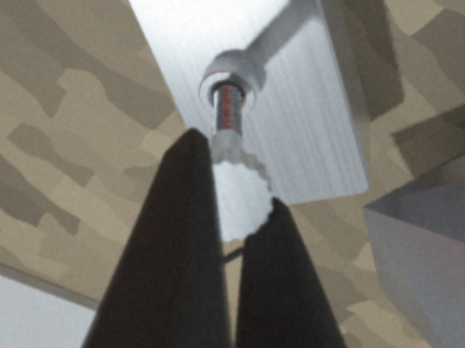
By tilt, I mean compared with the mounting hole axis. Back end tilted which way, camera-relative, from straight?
Toward the camera.

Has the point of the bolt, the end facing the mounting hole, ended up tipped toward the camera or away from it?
Away from it

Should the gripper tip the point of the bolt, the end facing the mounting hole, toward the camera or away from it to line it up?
Toward the camera

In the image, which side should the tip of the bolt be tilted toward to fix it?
Right

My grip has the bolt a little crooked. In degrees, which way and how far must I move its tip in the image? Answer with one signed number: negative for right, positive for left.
-6°
